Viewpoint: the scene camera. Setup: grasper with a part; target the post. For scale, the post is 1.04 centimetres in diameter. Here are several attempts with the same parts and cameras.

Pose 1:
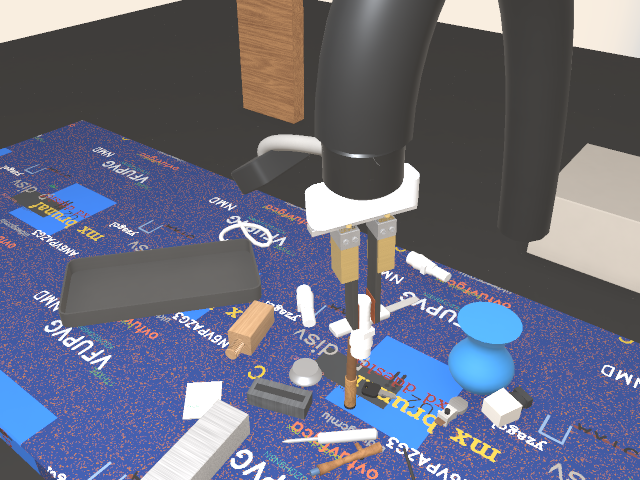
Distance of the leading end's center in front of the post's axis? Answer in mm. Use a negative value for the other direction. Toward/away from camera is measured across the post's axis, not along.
+20
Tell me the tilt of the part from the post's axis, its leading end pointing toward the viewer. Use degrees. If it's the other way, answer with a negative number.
0

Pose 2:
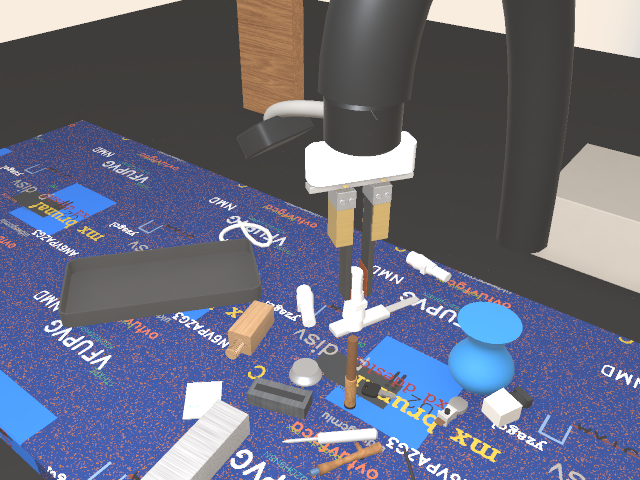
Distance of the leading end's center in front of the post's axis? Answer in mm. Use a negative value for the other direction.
0
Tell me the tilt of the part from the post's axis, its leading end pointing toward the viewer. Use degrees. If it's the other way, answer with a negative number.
0

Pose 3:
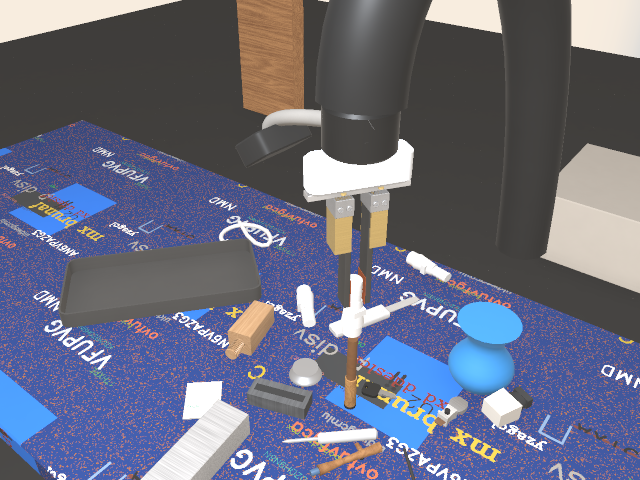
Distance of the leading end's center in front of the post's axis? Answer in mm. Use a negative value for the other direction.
0
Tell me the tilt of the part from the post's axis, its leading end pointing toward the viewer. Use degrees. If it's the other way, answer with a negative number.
-2

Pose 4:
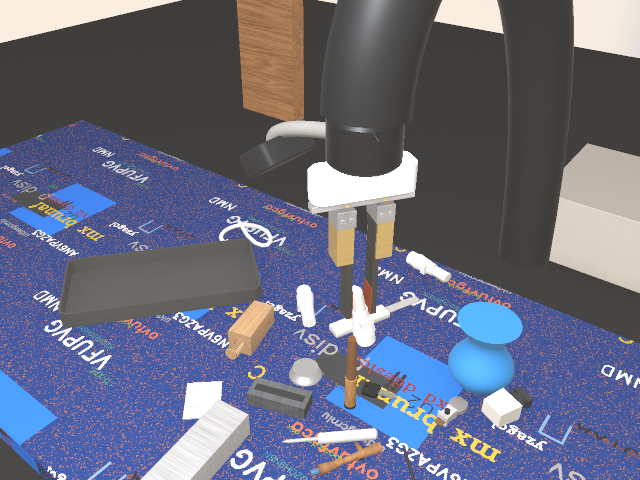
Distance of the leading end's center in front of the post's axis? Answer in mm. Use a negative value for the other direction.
+3
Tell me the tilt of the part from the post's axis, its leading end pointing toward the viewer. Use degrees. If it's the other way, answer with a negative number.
-5
